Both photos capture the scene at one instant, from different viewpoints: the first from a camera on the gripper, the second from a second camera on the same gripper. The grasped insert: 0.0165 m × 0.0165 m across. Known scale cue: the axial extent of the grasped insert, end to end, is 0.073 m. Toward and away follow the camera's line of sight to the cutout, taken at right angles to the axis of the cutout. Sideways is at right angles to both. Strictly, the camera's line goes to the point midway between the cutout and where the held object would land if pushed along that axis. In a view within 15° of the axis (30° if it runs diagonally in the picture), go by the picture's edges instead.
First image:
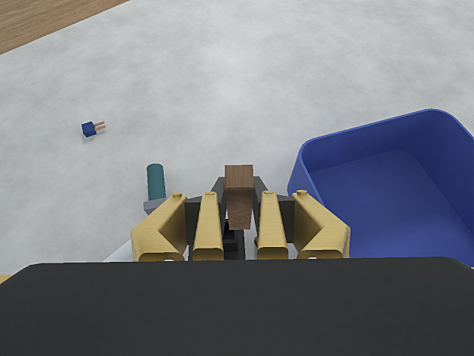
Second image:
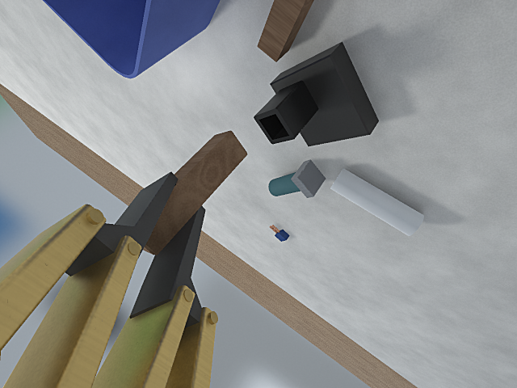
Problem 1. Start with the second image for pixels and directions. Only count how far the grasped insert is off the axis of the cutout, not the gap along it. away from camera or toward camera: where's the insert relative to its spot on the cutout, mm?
toward camera, 7.1 mm
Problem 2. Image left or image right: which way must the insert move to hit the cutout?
Image right
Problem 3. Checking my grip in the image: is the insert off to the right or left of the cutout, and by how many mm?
Left, 11.9 mm
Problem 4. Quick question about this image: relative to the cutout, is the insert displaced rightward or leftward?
It's displaced leftward.
